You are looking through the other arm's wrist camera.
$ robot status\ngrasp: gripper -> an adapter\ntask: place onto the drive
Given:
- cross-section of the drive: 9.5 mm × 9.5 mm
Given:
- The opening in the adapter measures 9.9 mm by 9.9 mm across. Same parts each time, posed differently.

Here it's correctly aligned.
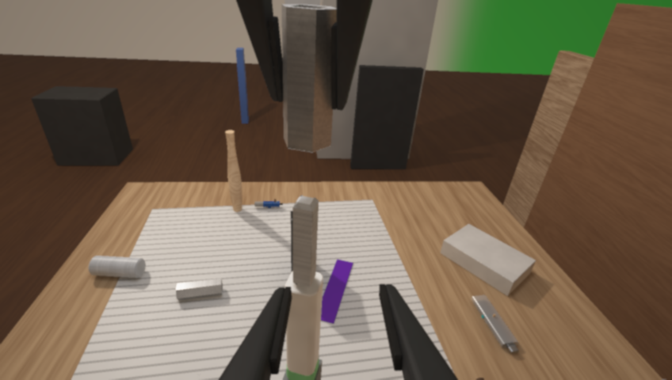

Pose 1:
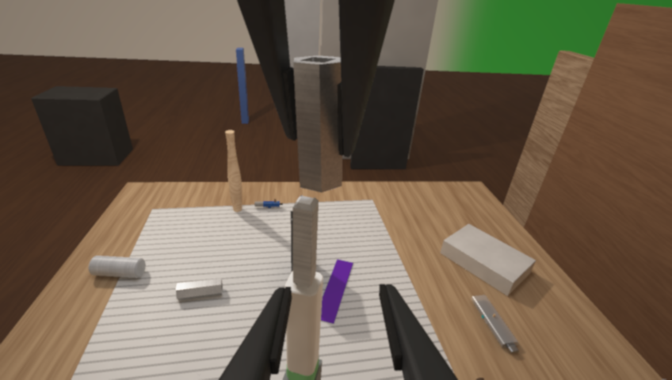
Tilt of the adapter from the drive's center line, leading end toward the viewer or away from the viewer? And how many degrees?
Toward, 3°
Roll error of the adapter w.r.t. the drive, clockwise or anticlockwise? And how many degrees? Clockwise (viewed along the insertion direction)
Clockwise, 11°
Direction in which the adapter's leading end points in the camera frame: [0.00, 0.88, 0.48]
